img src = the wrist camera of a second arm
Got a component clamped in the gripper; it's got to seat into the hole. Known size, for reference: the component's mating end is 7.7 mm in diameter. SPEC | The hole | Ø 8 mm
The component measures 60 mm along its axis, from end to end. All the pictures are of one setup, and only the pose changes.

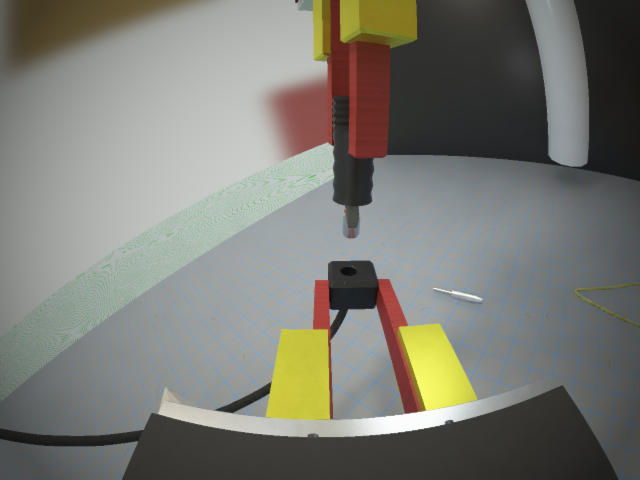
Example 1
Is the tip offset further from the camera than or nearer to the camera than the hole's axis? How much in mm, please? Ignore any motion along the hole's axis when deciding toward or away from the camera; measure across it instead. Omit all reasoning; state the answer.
0 mm
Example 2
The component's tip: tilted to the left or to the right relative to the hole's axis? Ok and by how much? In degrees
0°
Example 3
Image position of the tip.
(350, 235)

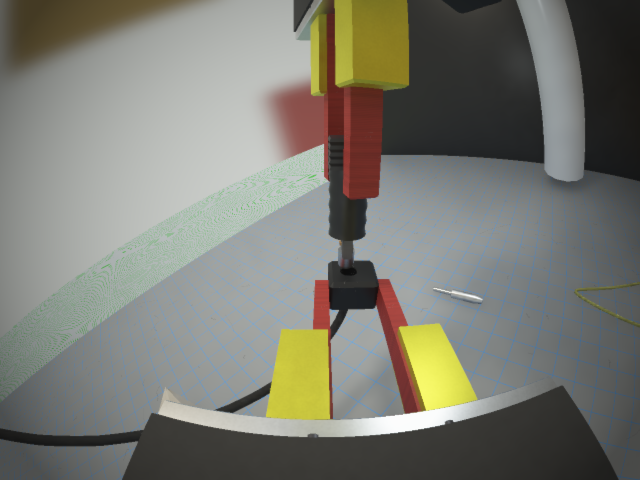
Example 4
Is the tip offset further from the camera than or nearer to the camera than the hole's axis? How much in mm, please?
1 mm nearer
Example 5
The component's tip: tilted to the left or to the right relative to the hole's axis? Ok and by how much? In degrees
0°
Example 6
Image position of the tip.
(345, 265)

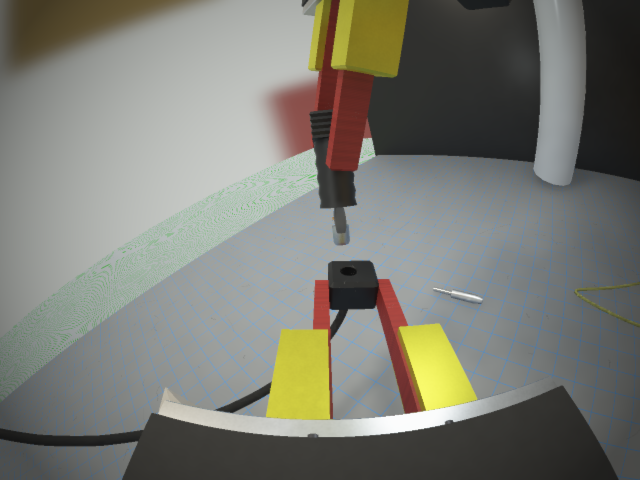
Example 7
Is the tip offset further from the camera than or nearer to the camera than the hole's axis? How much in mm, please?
0 mm
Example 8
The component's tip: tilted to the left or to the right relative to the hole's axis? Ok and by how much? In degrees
7° right
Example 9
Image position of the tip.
(342, 243)

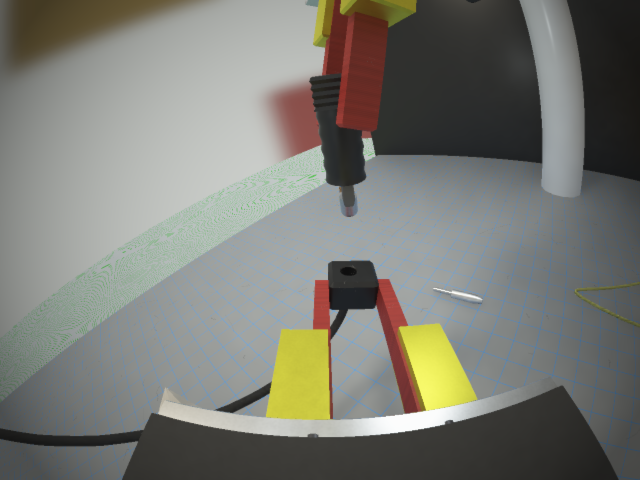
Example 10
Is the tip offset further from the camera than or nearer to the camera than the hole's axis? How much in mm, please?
3 mm further
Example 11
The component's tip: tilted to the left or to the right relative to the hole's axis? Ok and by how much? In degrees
7° right
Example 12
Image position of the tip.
(349, 213)

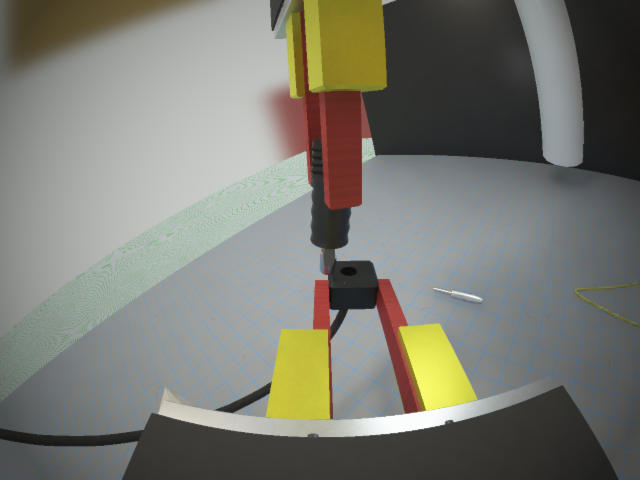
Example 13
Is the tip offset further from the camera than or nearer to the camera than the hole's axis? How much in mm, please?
4 mm nearer
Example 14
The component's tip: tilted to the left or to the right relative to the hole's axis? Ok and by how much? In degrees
3° left
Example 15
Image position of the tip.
(327, 271)

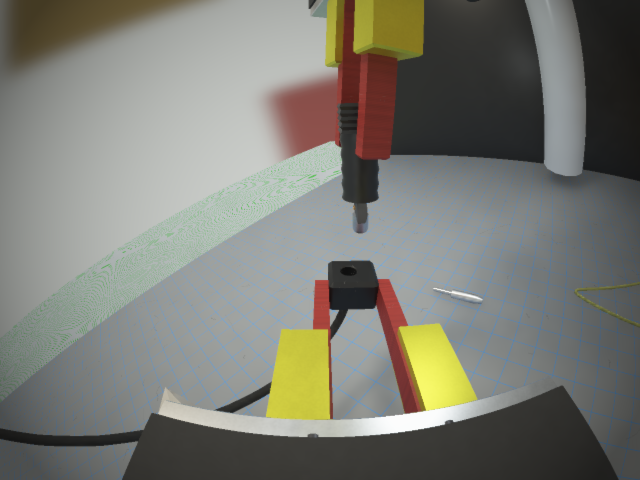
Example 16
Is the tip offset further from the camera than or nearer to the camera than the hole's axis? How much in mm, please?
10 mm further
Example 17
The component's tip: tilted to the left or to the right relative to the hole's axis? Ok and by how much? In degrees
3° right
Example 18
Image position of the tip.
(360, 230)

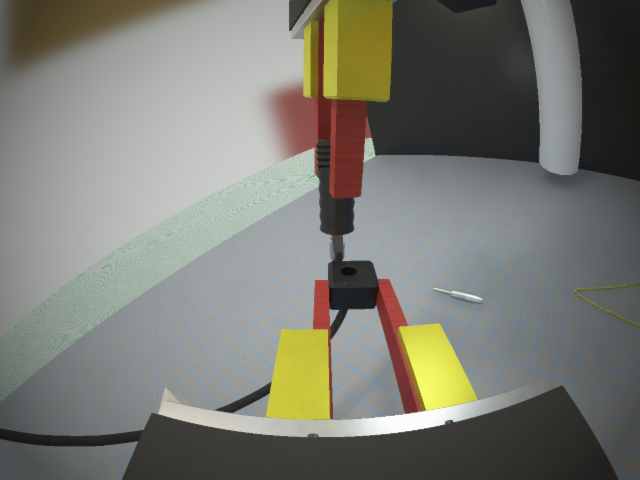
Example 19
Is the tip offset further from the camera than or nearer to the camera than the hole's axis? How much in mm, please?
9 mm further
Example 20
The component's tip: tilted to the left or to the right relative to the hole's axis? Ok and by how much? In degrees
2° right
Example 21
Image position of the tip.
(337, 258)

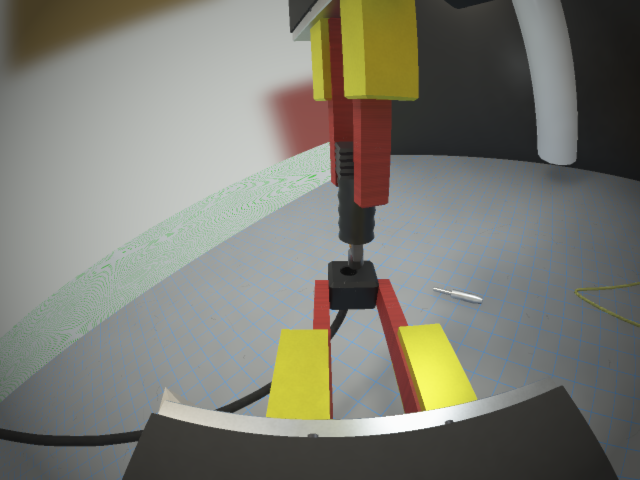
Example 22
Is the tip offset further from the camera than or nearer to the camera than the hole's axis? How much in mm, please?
4 mm further
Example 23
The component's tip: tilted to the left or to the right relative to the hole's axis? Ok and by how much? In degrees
2° right
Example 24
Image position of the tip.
(355, 266)
